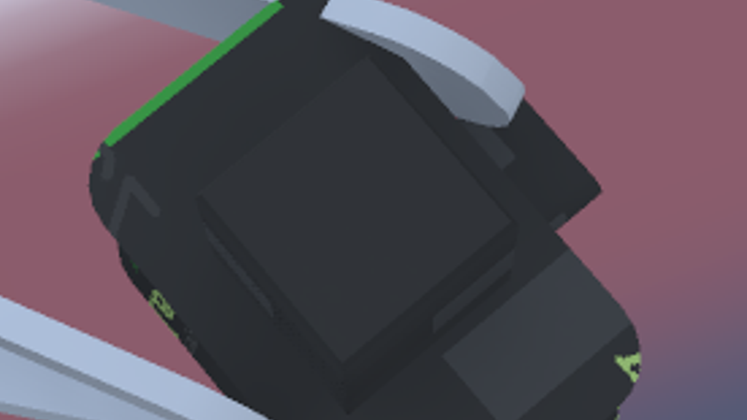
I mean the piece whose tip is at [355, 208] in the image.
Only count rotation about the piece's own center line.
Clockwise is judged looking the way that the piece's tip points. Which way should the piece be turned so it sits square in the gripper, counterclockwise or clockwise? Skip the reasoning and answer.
clockwise
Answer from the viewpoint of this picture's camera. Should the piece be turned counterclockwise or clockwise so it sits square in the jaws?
counterclockwise
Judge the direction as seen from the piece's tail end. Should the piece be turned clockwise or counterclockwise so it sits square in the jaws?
clockwise
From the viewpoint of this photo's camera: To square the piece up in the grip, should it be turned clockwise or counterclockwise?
counterclockwise
